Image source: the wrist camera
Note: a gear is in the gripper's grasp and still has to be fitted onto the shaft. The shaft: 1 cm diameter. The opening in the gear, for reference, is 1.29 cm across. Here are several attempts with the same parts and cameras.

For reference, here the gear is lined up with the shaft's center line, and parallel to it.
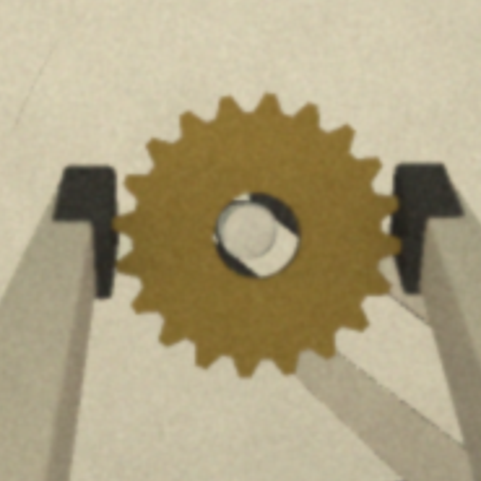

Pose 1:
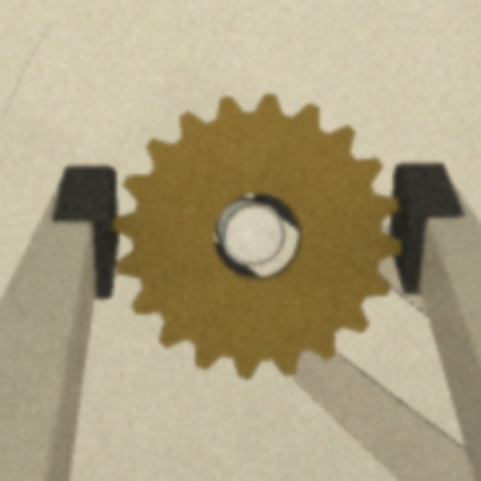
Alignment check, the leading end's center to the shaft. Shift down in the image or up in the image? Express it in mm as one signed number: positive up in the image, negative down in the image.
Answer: 0
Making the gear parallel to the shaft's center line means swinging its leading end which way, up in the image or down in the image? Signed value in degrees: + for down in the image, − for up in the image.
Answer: 0
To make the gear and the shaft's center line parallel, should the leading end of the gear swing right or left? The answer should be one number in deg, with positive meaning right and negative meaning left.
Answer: 0
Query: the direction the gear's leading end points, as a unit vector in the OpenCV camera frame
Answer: [-0.01, 0.18, 0.98]

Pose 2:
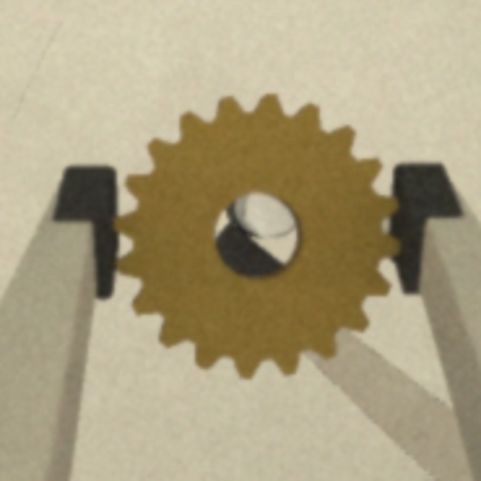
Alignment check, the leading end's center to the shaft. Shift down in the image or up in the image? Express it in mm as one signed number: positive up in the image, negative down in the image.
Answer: 4
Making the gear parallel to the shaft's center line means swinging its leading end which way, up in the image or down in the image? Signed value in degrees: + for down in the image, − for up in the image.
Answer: 1
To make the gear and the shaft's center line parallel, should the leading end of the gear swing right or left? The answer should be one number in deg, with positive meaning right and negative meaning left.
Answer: 3
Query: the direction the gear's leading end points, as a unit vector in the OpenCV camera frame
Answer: [-0.05, 0.18, 0.98]

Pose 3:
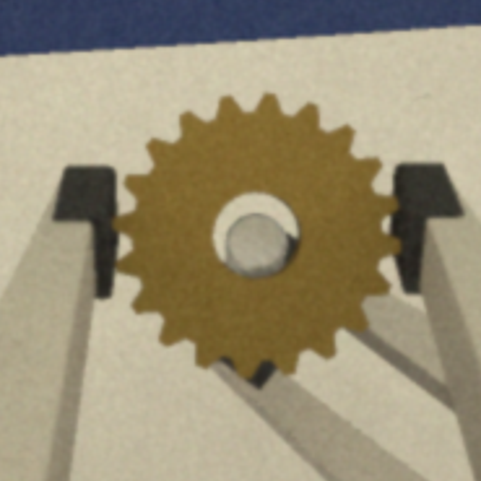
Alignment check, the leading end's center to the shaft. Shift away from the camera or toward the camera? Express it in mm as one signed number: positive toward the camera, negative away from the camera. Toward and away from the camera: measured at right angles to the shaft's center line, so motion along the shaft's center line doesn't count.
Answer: -2
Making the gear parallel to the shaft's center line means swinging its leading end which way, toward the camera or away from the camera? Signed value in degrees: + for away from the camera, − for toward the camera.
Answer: -18
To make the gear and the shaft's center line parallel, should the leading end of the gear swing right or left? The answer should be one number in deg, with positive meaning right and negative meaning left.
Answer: 3
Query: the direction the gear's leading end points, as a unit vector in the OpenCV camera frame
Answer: [0.00, 0.19, 0.98]

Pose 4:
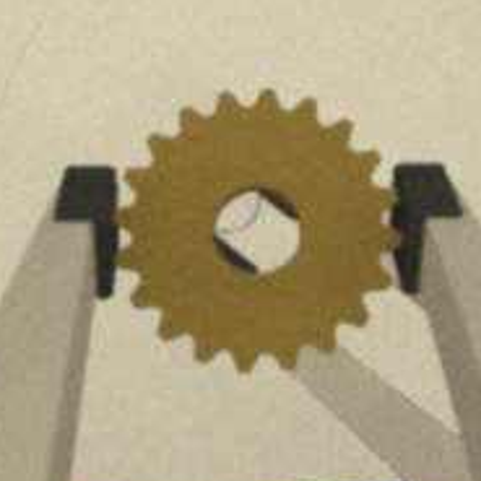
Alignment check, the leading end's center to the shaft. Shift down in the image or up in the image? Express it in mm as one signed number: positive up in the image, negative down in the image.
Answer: 5
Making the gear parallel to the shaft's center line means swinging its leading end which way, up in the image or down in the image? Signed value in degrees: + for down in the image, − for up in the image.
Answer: -6
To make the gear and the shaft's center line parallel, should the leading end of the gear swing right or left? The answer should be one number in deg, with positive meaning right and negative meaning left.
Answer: -3
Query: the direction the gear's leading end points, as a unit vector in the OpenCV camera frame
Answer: [0.05, 0.30, 0.95]

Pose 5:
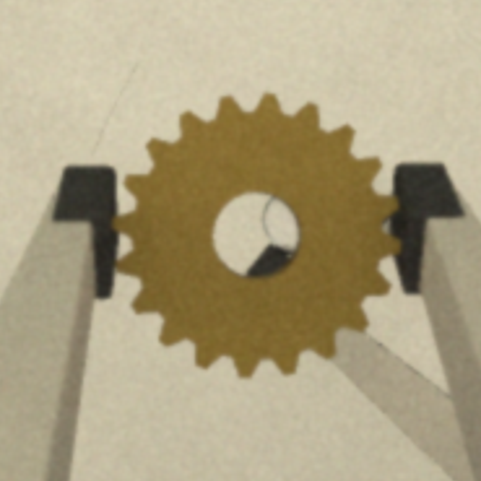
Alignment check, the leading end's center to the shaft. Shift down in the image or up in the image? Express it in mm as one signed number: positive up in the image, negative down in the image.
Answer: 3
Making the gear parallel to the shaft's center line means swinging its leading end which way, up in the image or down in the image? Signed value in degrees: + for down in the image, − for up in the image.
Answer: 3
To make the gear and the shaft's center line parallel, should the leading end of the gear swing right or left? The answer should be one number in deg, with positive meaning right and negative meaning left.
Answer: 6
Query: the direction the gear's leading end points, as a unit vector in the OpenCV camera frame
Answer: [0.00, 0.19, 0.98]

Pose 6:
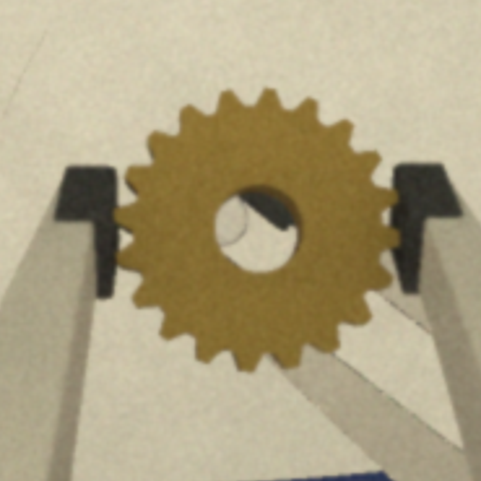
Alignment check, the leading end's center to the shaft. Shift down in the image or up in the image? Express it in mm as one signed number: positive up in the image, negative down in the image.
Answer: 2
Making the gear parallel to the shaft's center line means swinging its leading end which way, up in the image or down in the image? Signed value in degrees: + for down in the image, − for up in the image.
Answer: -8
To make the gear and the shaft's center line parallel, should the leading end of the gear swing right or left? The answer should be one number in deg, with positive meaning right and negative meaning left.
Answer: 3
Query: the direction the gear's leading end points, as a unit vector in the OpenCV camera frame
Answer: [-0.06, 0.32, 0.94]

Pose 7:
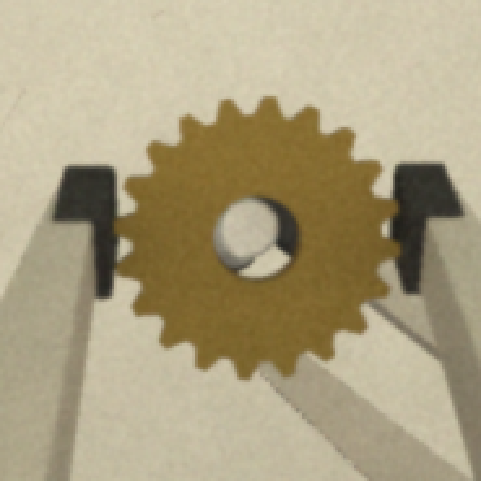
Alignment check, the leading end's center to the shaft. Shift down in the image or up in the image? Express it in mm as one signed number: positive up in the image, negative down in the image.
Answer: 2
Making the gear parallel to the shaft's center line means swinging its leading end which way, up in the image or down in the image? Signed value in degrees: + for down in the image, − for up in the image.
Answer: 9
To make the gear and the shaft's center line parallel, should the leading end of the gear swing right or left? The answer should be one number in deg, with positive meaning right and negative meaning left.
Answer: -3
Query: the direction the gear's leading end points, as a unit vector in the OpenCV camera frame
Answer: [0.00, 0.13, 0.99]
